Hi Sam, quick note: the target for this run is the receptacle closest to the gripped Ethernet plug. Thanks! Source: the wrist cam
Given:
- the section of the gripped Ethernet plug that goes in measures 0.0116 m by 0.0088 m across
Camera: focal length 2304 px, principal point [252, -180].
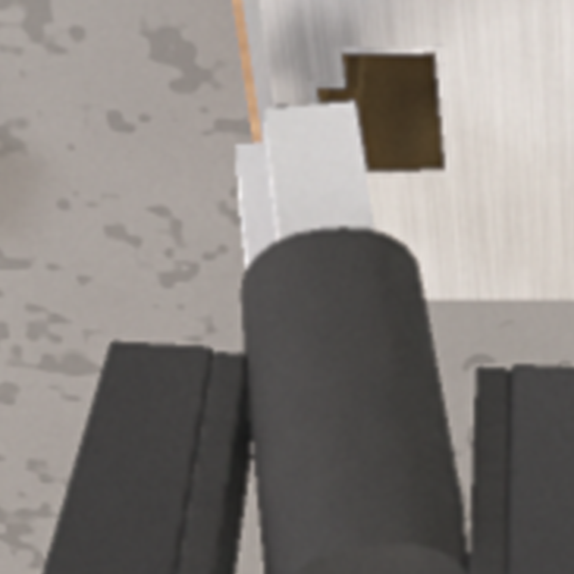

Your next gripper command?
Swing the gripped Ethernet plug's tail end 10° left, pivoting on its leading end. Roll it 4° counterclockwise, as seen from its tail end. Shift the gripped Ethernet plug 5.9 mm right and 1.1 mm closer to the camera. Then push it straight in.
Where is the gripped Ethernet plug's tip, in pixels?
[310, 161]
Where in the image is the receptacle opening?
[394, 113]
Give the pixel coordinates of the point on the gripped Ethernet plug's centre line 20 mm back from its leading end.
[338, 366]
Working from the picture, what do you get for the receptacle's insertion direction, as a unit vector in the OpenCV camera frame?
[0.10, -0.57, 0.81]
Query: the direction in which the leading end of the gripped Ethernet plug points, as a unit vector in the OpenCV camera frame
[-0.07, -0.57, 0.82]
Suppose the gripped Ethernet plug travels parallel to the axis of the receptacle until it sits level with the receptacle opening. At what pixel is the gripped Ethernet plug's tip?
[316, 115]
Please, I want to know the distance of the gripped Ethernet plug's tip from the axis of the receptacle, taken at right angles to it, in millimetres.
6.0
